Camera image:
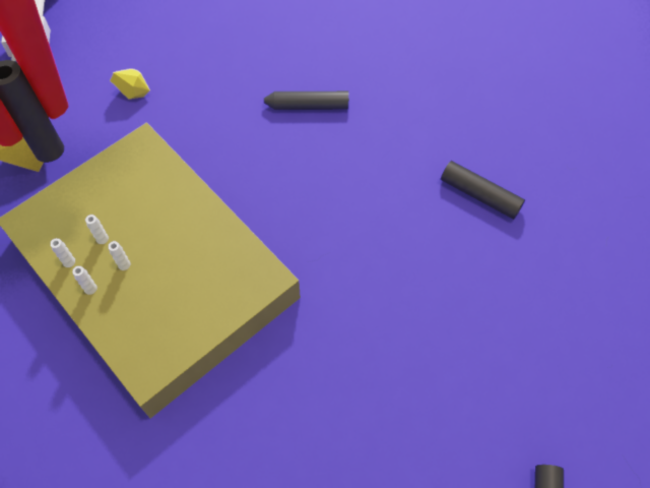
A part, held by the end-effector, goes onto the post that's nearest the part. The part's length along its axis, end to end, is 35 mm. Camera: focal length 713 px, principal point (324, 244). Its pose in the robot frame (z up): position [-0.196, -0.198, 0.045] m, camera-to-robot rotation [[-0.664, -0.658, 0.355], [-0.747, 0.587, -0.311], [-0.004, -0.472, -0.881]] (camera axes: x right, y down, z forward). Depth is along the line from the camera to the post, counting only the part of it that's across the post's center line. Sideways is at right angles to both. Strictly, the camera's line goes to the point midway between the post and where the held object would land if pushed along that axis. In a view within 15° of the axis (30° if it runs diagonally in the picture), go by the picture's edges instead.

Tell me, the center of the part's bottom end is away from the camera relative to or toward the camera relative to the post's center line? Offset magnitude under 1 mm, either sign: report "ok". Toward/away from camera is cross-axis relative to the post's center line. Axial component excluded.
Away
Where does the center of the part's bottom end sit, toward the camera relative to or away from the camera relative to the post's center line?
Away
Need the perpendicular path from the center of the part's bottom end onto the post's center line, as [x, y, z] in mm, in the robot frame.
[-2.2, 0.0, 0.0]
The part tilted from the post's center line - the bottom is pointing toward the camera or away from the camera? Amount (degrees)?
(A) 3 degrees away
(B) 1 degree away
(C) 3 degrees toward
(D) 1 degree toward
C
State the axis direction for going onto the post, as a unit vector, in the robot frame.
[0.00, 0.00, -1.00]
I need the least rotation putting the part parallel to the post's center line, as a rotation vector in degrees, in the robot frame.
[0, -3, 0]
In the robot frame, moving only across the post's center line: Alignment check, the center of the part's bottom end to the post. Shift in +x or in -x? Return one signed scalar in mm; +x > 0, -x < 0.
-2
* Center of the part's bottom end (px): (50, 151)
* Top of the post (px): (90, 219)
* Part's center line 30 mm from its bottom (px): (10, 84)
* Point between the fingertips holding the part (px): (34, 124)
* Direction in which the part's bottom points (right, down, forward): [0.04, 0.51, 0.86]
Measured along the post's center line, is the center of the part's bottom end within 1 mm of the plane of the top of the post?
No
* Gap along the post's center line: 40 mm
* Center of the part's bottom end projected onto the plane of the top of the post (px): (87, 215)
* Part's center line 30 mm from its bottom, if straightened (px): (13, 88)
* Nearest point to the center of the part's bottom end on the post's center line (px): (53, 155)
